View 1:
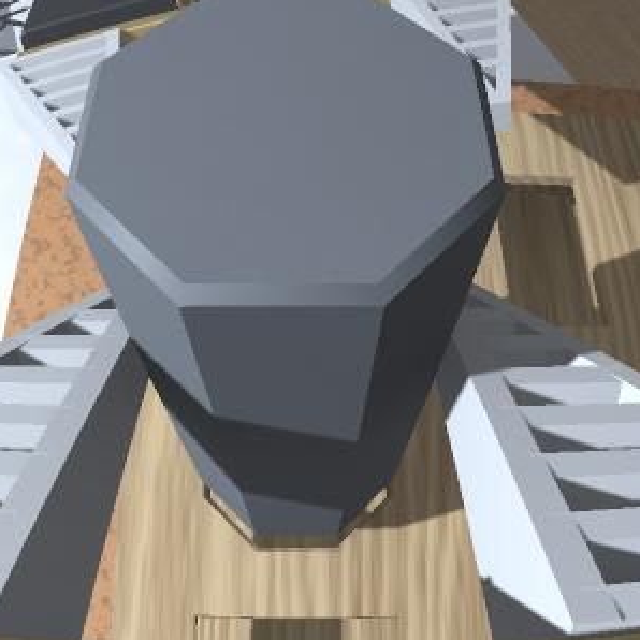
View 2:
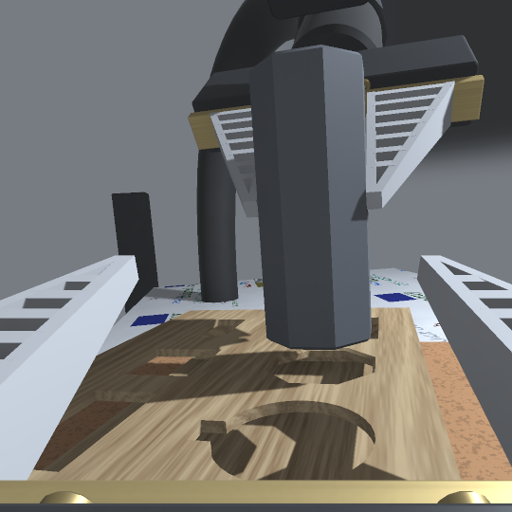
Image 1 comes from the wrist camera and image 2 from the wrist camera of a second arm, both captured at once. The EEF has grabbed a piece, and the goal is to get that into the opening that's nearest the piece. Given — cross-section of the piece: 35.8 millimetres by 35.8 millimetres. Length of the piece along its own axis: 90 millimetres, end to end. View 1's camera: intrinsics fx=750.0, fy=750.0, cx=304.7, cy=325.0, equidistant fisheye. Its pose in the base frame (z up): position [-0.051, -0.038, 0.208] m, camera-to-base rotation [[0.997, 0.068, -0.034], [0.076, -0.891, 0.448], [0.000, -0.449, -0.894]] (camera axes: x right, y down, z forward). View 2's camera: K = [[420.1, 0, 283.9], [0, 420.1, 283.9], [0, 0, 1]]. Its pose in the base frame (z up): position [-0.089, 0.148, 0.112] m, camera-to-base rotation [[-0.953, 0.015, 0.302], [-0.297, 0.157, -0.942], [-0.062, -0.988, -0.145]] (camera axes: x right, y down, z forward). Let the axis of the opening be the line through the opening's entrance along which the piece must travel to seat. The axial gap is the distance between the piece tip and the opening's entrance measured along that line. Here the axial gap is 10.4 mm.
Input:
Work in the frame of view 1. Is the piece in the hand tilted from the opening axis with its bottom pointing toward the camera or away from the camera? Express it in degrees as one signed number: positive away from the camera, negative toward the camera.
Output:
0

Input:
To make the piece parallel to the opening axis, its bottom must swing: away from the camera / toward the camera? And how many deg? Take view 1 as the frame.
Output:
0°

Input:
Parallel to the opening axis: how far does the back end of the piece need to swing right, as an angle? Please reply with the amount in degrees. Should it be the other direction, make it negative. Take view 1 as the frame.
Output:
0

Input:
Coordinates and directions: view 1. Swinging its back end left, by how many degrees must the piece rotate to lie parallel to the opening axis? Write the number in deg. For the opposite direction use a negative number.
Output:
0
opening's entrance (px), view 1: (297, 459)
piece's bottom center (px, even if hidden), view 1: (297, 444)
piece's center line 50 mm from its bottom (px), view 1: (292, 327)
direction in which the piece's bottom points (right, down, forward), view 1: [0.00, 0.45, 0.89]
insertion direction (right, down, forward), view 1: [0.00, 0.45, 0.89]
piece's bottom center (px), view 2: (320, 335)
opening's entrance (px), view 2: (321, 363)
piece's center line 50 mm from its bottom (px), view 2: (313, 193)
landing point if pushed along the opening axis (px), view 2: (321, 363)
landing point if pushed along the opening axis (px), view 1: (297, 459)

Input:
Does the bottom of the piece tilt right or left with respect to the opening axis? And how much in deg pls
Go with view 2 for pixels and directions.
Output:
0°
